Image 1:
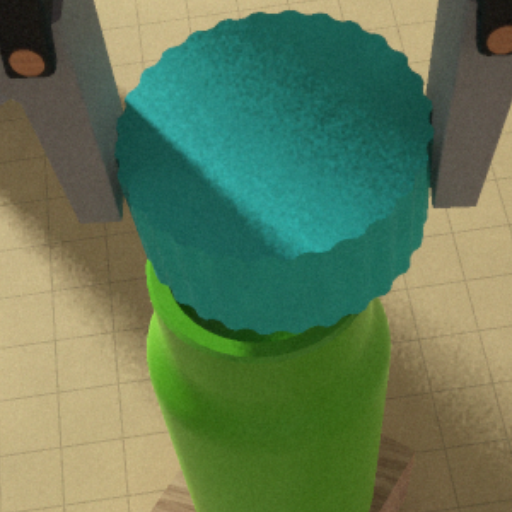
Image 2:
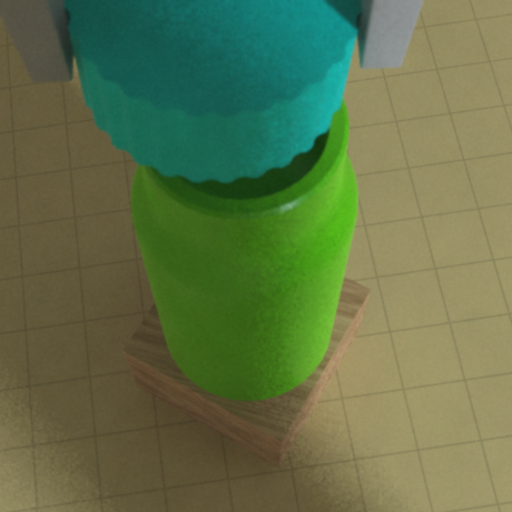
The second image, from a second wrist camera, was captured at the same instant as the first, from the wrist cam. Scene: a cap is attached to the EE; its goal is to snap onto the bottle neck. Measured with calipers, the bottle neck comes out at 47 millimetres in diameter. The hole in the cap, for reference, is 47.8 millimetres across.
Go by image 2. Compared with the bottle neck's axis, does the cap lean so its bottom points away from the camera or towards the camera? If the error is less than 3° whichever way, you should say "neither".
neither
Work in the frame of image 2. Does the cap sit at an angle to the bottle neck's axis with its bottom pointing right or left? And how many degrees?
Left, 2.8°
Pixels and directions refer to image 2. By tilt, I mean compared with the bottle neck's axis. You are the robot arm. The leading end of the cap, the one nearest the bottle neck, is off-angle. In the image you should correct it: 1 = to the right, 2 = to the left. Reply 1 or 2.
1
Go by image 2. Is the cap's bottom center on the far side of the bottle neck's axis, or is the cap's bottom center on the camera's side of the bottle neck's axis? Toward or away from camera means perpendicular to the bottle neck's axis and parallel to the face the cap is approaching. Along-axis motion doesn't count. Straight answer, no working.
Far side
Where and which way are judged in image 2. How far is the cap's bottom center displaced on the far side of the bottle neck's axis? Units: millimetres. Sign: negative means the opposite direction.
2
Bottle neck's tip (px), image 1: [259, 260]
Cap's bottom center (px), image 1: [282, 210]
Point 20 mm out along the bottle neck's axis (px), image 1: [253, 196]
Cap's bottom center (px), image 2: [213, 67]
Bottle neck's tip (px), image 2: [241, 122]
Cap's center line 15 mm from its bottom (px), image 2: [213, 17]
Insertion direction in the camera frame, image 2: [0.04, 0.38, 0.92]
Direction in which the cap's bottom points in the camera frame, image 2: [0.00, 0.39, 0.92]
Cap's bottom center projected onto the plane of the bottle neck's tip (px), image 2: [217, 117]
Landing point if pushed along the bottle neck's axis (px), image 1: [286, 265]
